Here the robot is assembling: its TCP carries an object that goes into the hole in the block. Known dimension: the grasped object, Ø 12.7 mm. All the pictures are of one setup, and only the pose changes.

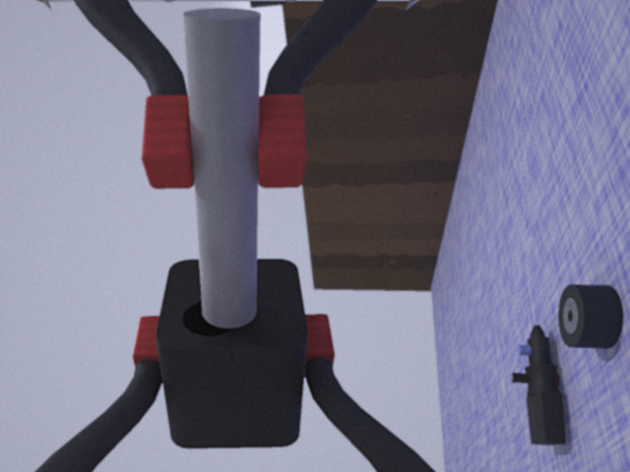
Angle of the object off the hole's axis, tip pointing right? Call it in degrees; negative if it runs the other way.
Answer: 0
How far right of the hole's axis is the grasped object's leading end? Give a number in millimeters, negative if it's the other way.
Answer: +4
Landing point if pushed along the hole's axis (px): [229, 312]

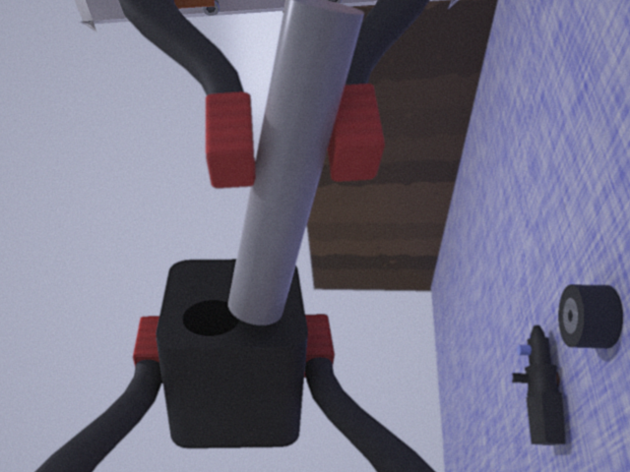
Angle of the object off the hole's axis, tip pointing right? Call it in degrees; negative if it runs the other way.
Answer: -10
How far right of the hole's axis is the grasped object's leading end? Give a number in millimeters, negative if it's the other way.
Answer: +10
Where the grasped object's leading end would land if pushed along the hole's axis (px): [255, 317]

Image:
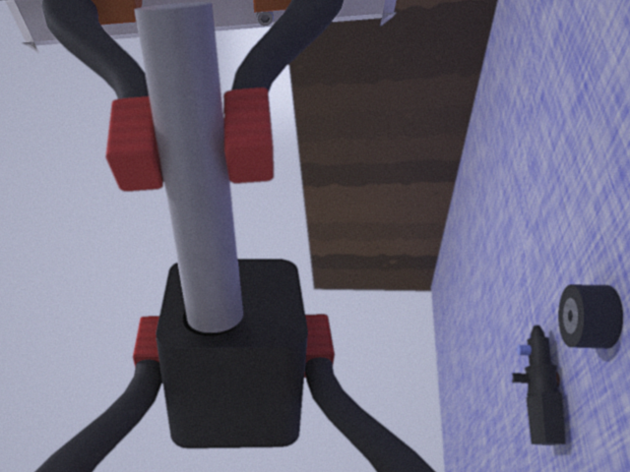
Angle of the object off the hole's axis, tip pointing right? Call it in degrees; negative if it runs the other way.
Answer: +4
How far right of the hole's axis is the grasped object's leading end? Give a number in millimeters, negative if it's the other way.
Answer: +1
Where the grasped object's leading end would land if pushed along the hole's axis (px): [215, 322]

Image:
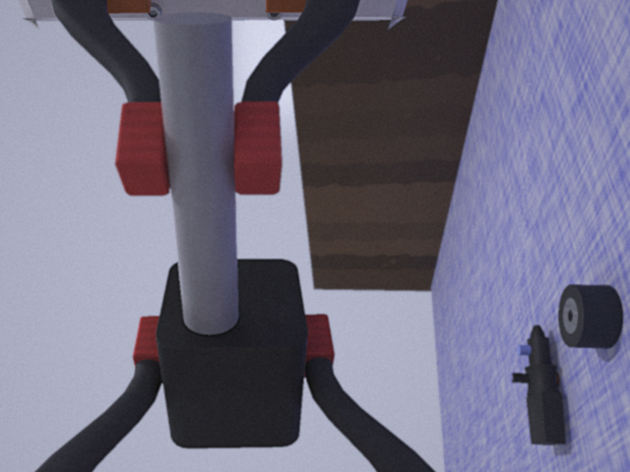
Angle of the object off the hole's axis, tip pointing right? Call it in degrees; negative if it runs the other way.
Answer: 0
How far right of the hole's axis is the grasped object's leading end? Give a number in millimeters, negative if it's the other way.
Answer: 0
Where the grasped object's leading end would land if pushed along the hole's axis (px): [211, 317]
